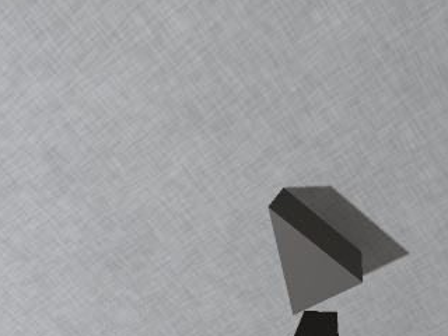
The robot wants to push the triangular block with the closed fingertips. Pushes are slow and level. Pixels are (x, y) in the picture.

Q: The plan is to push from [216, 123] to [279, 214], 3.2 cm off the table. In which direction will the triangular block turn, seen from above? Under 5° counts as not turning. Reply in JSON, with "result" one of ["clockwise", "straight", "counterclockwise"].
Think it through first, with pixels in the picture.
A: In the picture, it goes mostly down.
The center of mass is at [313, 254]. Projected to the push's height, it's at [311, 261].
The push's line passes through the center of mass.
Pushing down, through the center of mass, slides it with almost no turn.
Answer: {"result": "straight"}
